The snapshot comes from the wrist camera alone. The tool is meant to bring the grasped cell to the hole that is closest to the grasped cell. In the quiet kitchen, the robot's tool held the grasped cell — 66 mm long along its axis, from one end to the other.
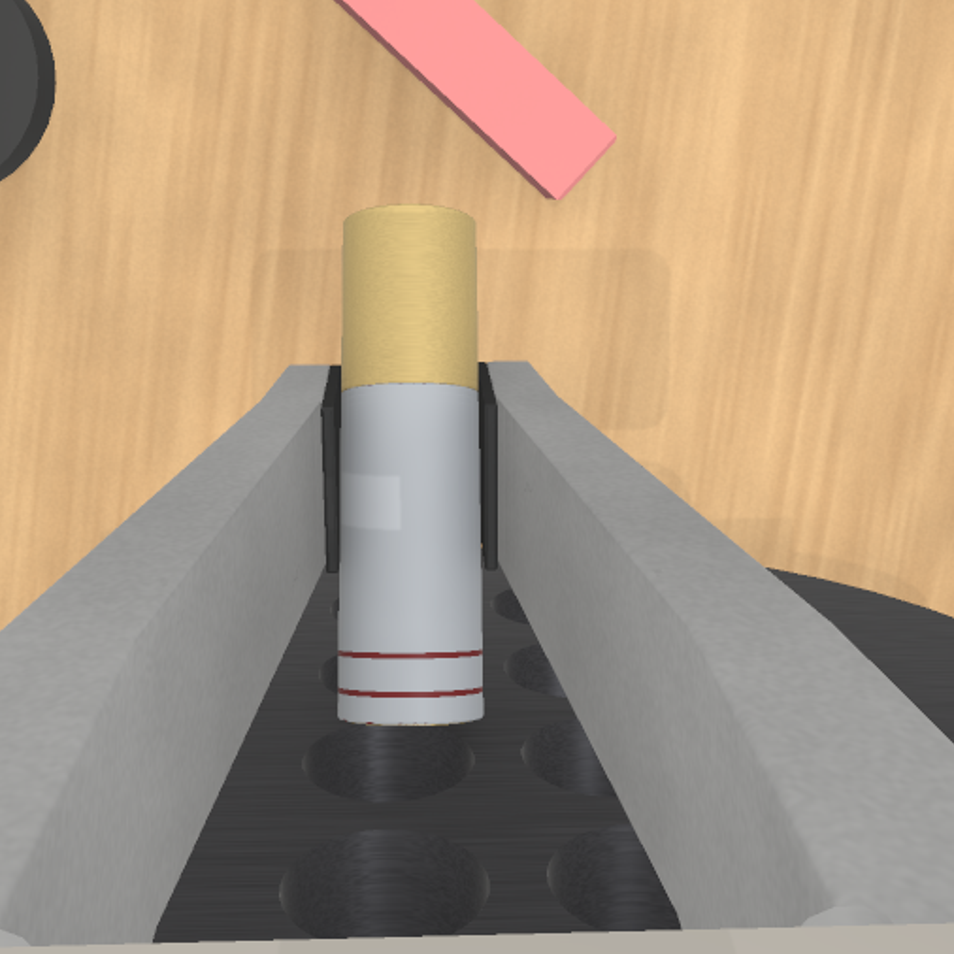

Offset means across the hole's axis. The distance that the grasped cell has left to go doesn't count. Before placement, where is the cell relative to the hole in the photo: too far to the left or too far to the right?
It's too far to the right.
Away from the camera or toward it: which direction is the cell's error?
Away from the camera.
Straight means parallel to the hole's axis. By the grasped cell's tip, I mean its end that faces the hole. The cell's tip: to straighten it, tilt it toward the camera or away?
Away, by 19°.
